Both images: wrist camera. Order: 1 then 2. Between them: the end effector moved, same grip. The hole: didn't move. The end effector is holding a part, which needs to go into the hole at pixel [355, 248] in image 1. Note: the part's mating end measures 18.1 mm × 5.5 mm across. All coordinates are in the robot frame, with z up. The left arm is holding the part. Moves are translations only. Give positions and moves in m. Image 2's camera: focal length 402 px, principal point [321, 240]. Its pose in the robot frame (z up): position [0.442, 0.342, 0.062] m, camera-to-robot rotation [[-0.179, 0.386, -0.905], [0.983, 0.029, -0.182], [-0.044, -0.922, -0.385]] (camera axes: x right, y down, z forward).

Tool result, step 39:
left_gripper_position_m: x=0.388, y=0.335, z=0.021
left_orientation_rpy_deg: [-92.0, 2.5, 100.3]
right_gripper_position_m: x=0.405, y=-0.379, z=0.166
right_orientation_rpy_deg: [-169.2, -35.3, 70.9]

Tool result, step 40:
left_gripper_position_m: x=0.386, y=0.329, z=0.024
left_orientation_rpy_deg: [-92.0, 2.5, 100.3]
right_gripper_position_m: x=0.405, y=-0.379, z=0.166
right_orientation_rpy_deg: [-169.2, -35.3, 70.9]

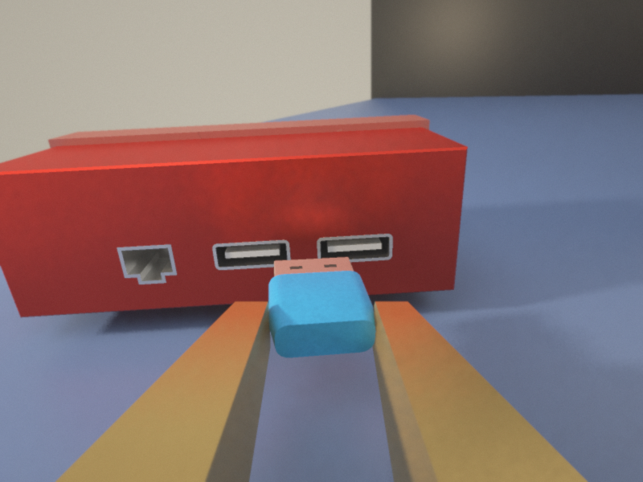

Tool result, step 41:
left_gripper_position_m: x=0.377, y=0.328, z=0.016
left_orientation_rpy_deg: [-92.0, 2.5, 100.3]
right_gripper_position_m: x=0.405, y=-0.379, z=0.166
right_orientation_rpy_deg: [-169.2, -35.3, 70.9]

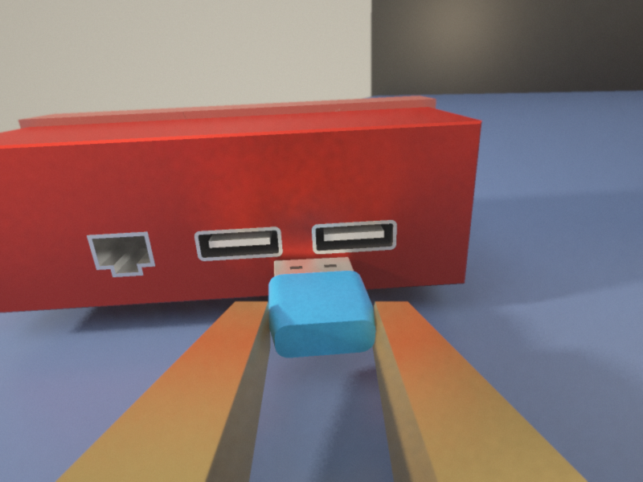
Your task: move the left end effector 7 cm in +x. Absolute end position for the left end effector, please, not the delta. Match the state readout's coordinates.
x=0.447, y=0.328, z=0.016
